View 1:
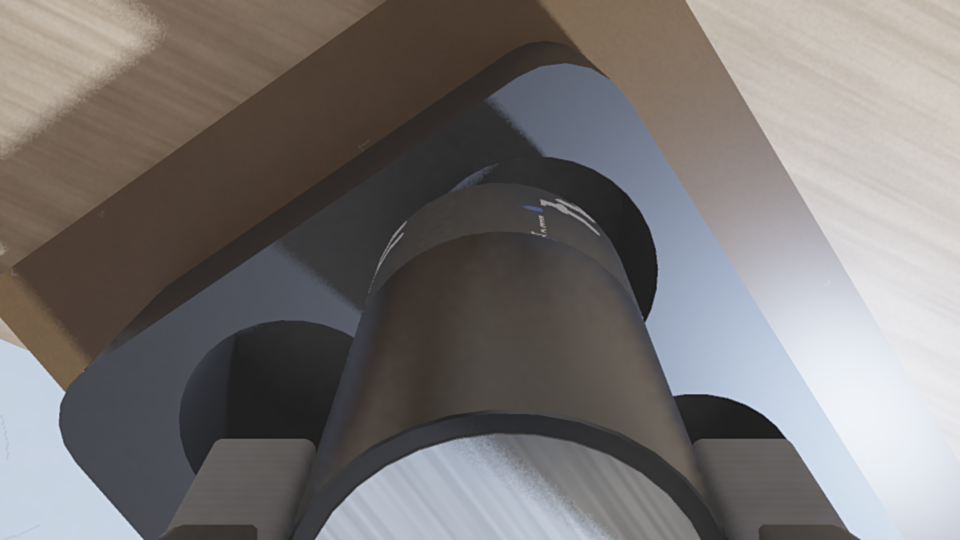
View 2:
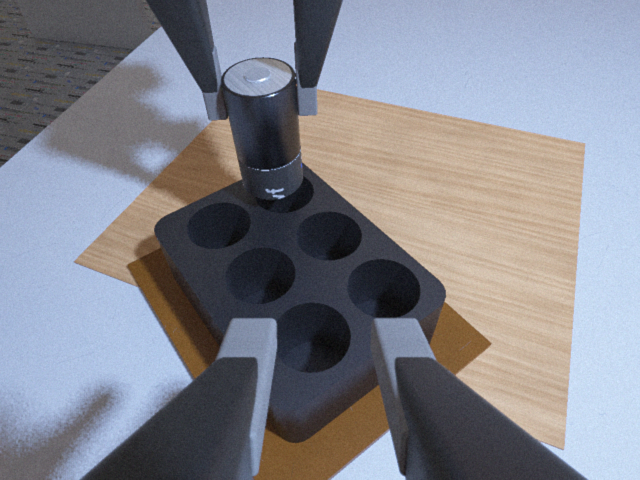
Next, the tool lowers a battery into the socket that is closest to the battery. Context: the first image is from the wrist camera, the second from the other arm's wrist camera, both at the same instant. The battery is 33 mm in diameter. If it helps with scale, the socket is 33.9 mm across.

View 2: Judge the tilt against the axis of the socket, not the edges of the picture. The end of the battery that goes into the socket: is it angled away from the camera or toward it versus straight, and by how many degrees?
Away from the camera, 2°
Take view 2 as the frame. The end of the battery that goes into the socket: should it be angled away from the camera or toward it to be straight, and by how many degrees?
Toward the camera, 2°
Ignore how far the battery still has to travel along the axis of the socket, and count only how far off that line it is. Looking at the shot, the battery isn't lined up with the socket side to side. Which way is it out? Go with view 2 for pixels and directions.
Left
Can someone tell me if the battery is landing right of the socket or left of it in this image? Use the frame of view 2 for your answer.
It's landing left of it.
